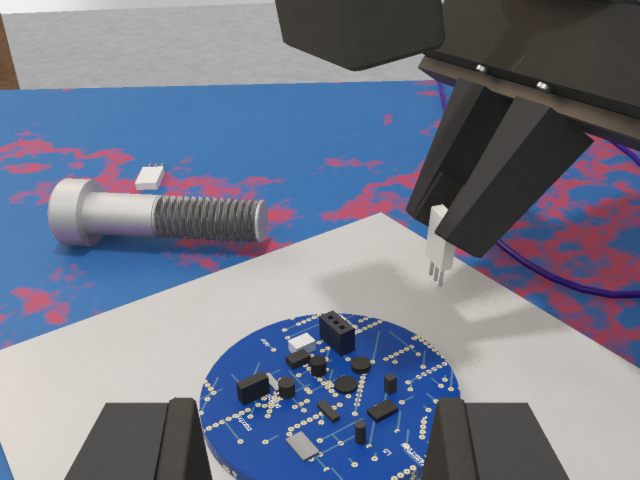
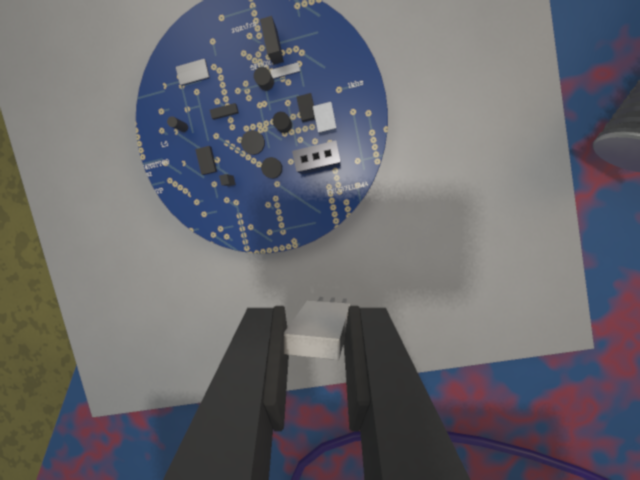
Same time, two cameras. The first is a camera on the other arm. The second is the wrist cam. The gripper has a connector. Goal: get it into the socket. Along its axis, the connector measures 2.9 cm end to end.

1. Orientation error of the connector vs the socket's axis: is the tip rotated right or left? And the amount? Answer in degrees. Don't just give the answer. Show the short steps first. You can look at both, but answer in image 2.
Tip at (333, 299)
20 mm back along its center line: (319, 328)
If it were straight, that would be at (329, 326)
The difference has a component of 9.5 px left
At about 4.35 px/mm, that's 9.5 / 4.35 = 2.2 mm
Its upper end leans asin(2.2 / 20) = 6° that way, so its tip points right
Final answer: 6° right
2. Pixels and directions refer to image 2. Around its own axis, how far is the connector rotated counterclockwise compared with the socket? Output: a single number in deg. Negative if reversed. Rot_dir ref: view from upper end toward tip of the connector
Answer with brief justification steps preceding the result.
Across its tip, its midline runs from (319, 298) to (346, 300)
Matched to the socket, that would run from (320, 301) to (346, 297)
So it's rolled about 12° clockwise
Final answer: -12
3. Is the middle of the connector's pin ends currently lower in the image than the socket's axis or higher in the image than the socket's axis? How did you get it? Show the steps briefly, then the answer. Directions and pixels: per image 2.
Tip at (333, 299), socket at (316, 156)
Gap along the axis ≈ 2.4 mm
Pushed straight in, it lands at (333, 296)
Its miss has a component of 140.3 px down in the image
Scale that way ≈ 3.37 px/mm
Offset = 140.3 / 3.37 = 41.6 mm
Final answer: Lower
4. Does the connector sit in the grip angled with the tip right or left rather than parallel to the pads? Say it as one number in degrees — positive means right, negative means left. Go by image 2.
12
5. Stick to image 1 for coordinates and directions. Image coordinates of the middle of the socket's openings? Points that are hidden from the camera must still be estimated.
(336, 322)
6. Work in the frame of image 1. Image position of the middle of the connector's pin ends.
(435, 280)
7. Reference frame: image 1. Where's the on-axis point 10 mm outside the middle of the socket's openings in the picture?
(335, 298)
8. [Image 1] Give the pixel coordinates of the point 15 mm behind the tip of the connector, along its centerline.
(440, 247)
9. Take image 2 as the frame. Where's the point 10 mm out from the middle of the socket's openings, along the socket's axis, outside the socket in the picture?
(312, 150)
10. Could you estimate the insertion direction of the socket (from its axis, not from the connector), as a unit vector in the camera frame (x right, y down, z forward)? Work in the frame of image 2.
[0.10, -0.11, 0.99]
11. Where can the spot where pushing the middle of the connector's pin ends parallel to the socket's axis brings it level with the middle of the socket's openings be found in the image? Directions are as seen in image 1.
(435, 285)
